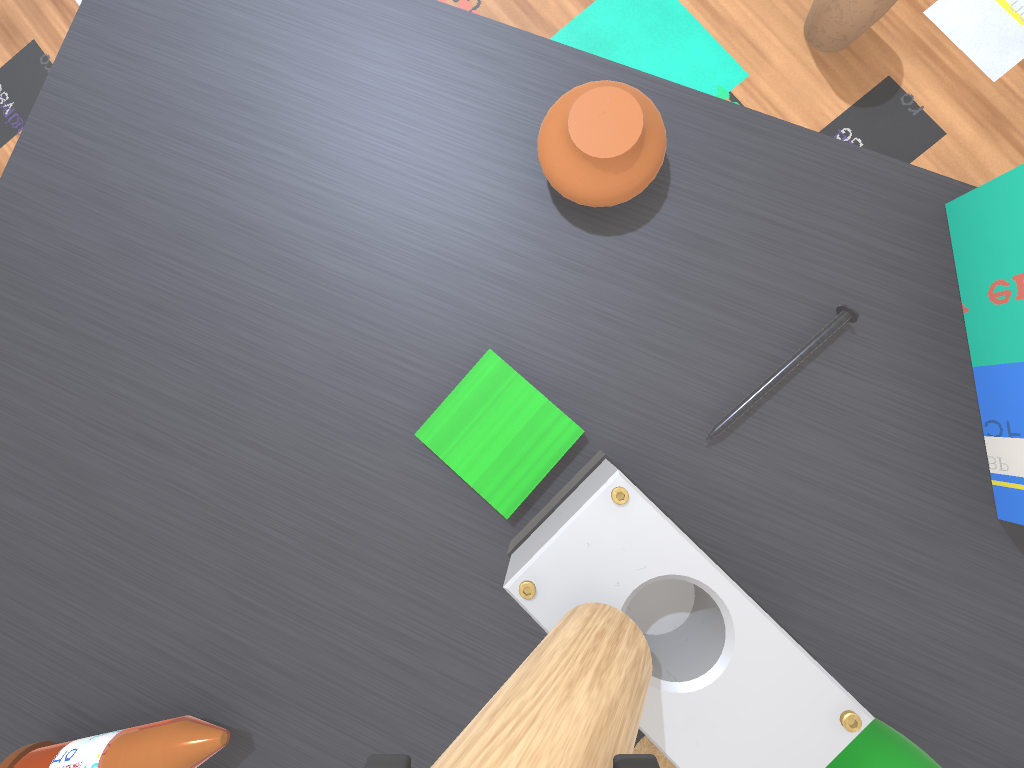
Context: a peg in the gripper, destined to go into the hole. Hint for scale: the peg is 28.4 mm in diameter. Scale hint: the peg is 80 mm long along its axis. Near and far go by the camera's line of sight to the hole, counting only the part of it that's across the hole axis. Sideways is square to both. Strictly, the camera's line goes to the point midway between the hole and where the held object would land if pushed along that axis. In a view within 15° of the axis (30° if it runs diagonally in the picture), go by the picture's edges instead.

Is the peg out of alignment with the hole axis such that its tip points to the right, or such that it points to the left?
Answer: right

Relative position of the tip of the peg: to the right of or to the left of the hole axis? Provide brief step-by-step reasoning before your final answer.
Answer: Tip at (600, 655), hole at (675, 633)
Gap along the axis ≈ 8.7 mm
Pushed straight in, it lands at (597, 640)
Its miss has a component of 75.4 px to the left
Scale that way ≈ 3.31 px/mm
Offset = 75.4 / 3.31 = 22.8 mm
Final answer: left

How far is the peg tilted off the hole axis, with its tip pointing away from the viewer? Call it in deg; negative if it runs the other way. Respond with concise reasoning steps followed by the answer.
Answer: Tip at (600, 655)
30 mm back along its center line: (572, 708)
If it were straight, that would be at (615, 727)
The difference has a component of 26.6 px toward the viewer
At about 4.73 px/mm, that's 26.6 / 4.73 = 5.6 mm
Its rear end leans asin(5.6 / 30) = 11° that way, so its tip points away from the viewer
Final answer: 11

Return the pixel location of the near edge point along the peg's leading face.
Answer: (584, 603)

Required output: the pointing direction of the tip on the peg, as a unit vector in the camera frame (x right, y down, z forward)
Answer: [0.39, 0.13, 0.91]
